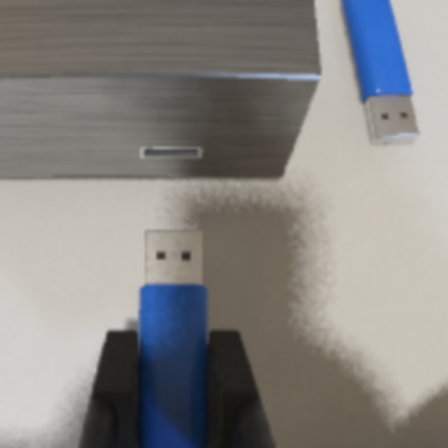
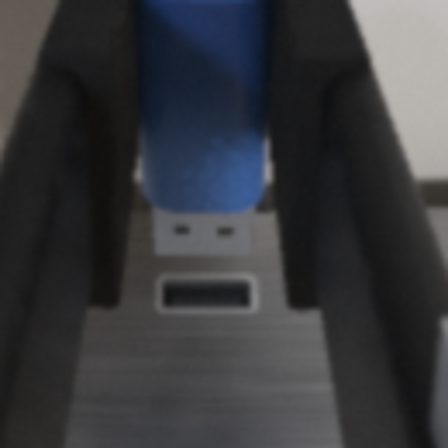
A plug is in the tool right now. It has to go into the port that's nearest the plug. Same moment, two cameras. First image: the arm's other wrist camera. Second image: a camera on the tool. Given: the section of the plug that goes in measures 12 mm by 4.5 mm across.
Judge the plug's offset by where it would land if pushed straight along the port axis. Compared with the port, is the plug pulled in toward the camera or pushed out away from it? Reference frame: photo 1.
Pulled in
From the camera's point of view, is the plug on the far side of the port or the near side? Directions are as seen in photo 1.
The near side
